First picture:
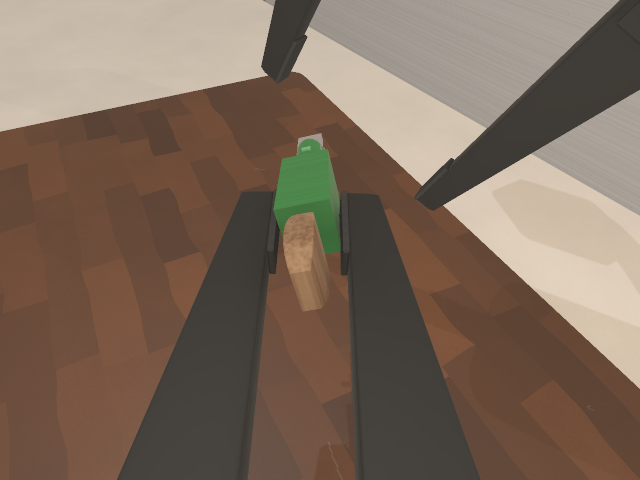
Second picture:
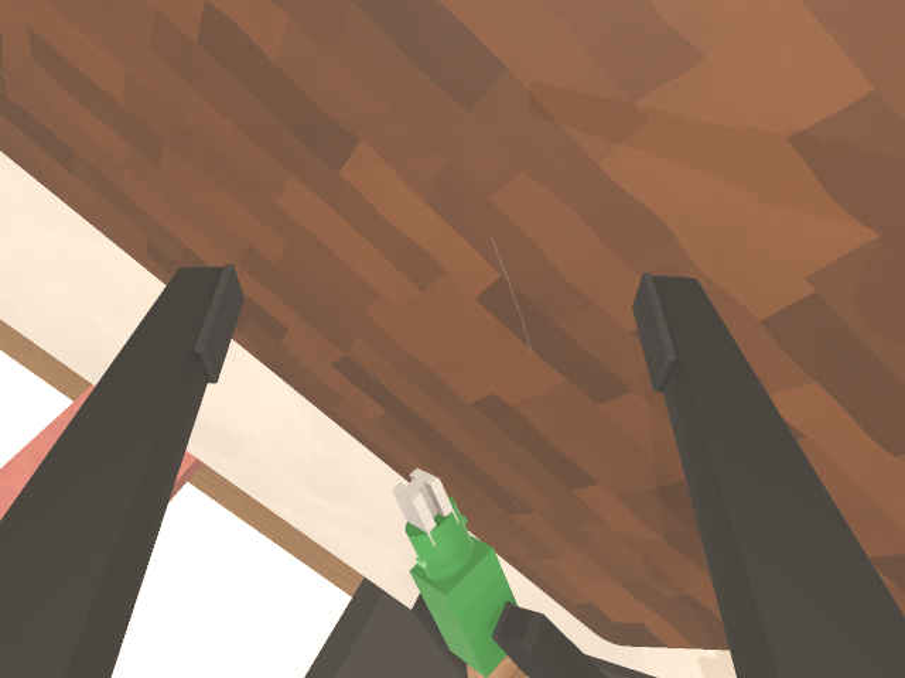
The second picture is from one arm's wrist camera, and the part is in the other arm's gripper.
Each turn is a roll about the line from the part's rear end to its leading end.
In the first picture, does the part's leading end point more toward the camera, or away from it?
Away
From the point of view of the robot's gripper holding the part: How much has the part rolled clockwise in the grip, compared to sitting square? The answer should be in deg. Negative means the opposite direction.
-14
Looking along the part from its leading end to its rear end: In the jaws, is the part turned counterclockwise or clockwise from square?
Clockwise
